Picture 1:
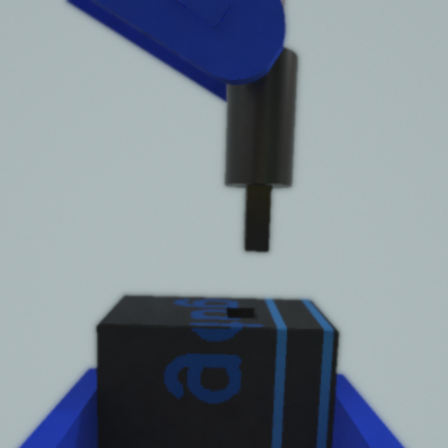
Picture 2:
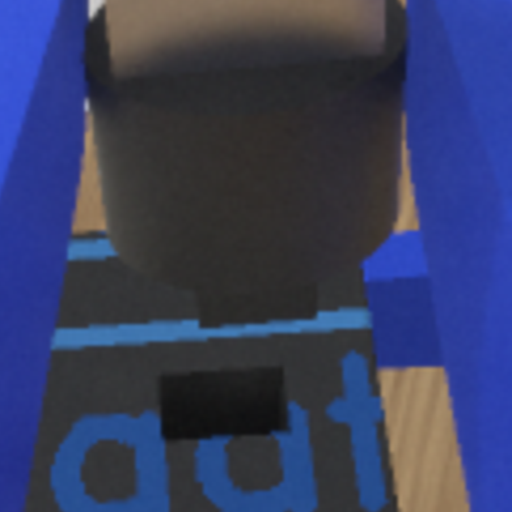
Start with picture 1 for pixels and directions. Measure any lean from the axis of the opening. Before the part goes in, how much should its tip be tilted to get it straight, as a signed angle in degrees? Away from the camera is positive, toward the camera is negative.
+2.5°
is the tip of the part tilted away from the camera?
no
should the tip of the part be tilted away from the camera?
yes
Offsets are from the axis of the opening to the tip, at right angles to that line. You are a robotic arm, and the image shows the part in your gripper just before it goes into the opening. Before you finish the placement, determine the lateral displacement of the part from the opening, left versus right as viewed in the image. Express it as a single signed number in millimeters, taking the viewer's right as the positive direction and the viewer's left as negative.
+1.8 mm
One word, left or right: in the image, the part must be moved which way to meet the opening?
left
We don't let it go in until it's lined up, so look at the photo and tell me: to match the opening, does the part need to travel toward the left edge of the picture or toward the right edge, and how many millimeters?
Toward the left edge, 1.8 mm
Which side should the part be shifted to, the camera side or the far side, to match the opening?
The far side, 2.0 mm.
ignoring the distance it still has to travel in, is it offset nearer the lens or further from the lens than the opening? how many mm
nearer the lens, 2.0 mm
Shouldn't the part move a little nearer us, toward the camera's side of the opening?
No
